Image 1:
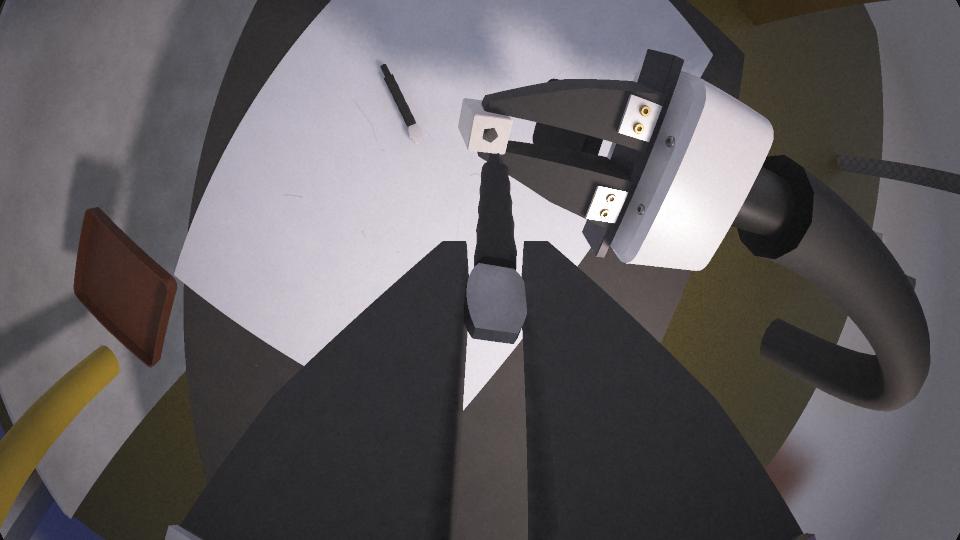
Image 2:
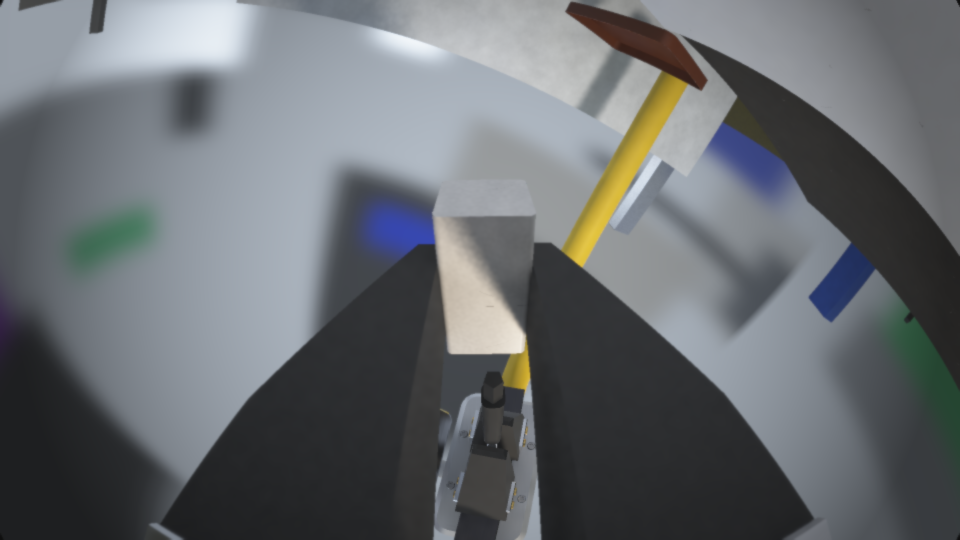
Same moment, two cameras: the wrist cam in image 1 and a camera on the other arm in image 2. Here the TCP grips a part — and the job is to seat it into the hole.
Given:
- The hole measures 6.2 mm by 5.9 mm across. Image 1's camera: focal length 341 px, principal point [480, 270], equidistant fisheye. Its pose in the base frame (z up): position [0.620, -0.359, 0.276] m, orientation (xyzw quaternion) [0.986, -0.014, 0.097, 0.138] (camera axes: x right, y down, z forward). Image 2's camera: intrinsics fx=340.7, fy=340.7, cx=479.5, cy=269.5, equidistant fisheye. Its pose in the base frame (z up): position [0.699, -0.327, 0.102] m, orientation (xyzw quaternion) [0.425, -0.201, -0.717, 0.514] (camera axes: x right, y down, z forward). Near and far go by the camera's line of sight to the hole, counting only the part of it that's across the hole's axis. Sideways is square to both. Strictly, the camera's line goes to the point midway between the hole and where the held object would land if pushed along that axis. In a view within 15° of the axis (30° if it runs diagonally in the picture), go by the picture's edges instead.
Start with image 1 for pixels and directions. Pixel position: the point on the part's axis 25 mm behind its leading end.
[495, 193]

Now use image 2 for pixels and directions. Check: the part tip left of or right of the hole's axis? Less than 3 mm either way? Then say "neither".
neither

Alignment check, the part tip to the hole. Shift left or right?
Left

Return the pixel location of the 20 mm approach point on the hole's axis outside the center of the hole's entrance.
[486, 384]

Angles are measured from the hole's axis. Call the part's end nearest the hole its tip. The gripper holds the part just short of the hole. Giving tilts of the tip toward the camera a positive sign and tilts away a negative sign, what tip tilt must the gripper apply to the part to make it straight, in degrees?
-12.4°

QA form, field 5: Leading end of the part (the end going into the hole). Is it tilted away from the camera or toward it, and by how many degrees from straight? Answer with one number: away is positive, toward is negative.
-12.4°

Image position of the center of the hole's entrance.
[485, 327]

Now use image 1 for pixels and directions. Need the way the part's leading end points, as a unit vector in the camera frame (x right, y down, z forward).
[0.03, -0.63, 0.77]

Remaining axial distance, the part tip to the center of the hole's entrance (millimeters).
21.1 mm

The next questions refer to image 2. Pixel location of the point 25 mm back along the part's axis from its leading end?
[492, 410]

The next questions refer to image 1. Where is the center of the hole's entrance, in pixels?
[490, 135]

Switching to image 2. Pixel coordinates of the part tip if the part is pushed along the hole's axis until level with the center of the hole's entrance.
[494, 319]

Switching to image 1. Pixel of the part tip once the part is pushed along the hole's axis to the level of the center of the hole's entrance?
[482, 138]

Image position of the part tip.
[494, 159]

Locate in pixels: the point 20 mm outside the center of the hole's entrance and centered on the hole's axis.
[502, 154]

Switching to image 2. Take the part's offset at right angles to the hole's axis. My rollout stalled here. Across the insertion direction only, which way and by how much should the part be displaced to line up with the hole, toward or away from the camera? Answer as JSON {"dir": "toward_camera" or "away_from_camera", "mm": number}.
{"dir": "toward_camera", "mm": 2.5}

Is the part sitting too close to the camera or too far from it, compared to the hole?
Too far

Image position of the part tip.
[493, 379]
